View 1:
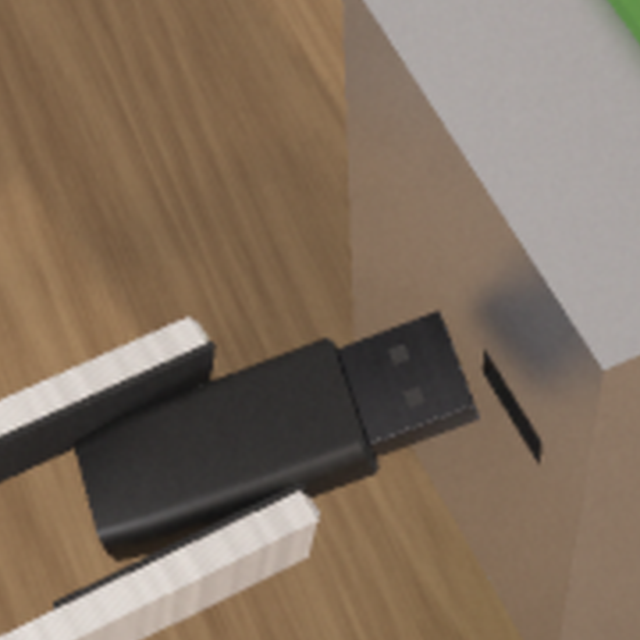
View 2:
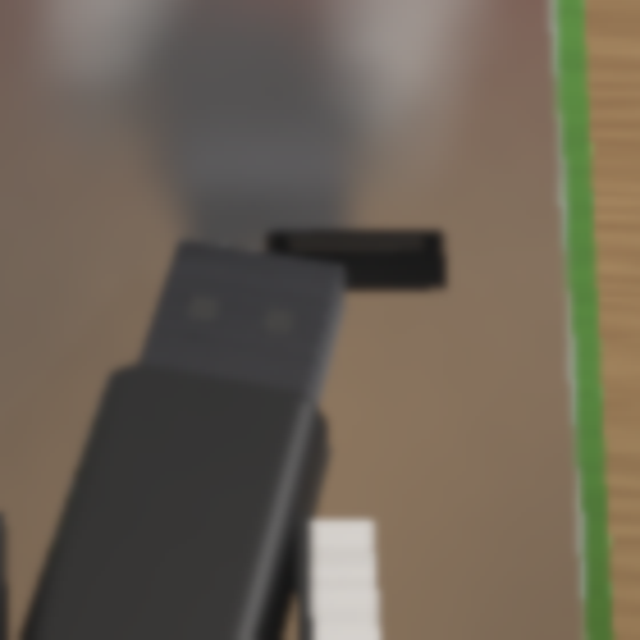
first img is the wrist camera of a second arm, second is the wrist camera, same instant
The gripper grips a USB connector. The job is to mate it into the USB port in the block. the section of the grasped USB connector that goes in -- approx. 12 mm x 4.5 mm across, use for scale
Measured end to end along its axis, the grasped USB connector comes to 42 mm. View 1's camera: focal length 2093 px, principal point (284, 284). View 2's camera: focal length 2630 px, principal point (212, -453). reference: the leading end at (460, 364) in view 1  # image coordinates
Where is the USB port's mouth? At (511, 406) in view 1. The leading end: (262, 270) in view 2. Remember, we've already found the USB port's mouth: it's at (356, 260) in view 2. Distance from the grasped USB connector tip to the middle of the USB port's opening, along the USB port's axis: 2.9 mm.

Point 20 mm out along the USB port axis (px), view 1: (343, 481)
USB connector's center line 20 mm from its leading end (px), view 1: (287, 429)
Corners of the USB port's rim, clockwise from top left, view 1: (485, 351), (540, 441), (538, 462), (484, 373)
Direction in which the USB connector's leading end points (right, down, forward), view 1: [0.93, -0.36, -0.09]
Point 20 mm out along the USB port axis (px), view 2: (338, 457)
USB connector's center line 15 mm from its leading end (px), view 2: (208, 450)
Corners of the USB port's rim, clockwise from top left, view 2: (268, 233), (440, 231), (444, 286), (273, 288)
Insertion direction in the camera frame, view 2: [0.11, -0.38, 0.92]
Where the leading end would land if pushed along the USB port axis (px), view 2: (266, 243)
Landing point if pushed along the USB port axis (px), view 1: (484, 353)
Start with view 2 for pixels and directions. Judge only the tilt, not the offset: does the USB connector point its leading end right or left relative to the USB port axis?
Right
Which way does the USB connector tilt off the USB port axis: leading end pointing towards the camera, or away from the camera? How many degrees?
14.6 degrees towards
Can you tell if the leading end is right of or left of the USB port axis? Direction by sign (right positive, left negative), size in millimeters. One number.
-6
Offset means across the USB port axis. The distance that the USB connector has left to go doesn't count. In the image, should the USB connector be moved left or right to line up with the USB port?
Right
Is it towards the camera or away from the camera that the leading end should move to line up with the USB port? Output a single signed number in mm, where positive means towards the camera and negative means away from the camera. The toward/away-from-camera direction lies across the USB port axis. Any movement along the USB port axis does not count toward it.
0
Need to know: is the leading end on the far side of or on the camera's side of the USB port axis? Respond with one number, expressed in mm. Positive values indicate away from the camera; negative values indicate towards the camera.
0
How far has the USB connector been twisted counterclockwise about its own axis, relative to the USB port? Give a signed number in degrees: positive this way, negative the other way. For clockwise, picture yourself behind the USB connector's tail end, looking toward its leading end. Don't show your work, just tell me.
-4.1
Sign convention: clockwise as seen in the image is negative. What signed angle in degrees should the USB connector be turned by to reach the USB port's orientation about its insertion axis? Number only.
4.1
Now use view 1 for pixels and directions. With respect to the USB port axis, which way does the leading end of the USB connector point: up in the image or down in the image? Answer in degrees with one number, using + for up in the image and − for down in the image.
-3.2
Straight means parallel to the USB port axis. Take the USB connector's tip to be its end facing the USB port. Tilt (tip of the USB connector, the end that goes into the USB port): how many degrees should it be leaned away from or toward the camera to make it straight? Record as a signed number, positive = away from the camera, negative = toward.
16.0°
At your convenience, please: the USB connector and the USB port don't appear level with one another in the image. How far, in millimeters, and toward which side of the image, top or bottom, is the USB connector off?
Toward the top, 6 mm
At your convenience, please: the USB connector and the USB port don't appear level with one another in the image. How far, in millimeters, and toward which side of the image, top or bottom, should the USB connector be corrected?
Toward the bottom, 6 mm
